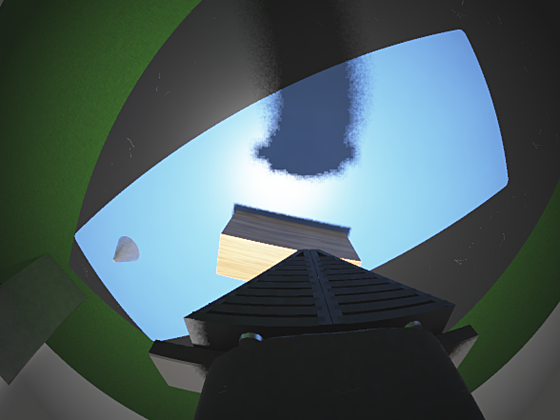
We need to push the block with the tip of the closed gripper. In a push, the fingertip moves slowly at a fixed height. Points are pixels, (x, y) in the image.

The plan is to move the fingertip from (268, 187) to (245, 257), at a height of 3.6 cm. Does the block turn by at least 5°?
Yes
